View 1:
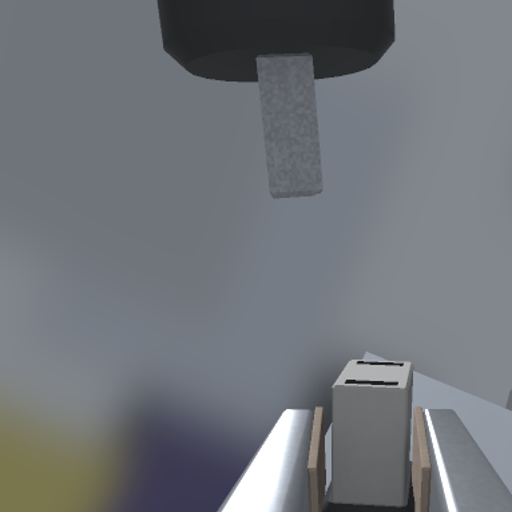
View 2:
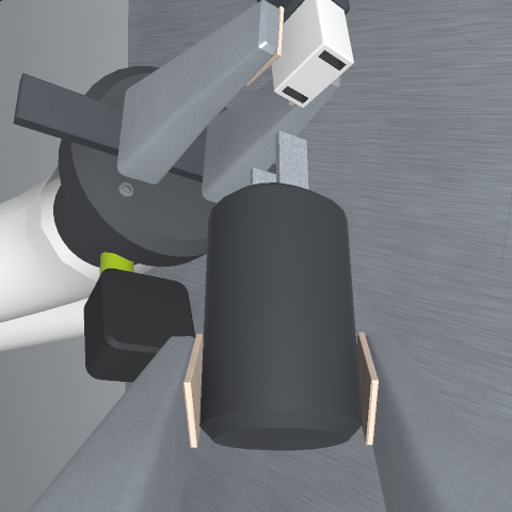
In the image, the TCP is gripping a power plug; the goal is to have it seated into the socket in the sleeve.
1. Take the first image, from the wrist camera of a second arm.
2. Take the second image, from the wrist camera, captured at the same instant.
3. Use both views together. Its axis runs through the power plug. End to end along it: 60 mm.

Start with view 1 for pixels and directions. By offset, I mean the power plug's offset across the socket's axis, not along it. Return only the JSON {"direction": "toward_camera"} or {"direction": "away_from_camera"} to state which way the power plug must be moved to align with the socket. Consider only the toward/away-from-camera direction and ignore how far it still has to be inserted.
{"direction": "away_from_camera"}
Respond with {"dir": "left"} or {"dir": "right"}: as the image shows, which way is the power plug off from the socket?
{"dir": "left"}
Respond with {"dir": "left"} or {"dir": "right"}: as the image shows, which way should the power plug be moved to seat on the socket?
{"dir": "right"}
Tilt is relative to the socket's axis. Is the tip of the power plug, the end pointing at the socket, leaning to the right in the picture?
Yes
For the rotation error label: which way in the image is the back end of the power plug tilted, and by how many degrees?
Left, 5°
